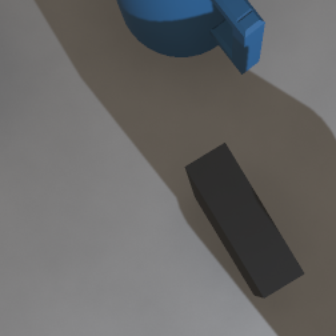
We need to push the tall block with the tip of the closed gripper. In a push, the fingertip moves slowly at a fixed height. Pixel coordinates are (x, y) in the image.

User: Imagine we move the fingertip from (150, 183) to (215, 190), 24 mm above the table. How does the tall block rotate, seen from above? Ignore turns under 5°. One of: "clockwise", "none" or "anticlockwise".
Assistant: clockwise
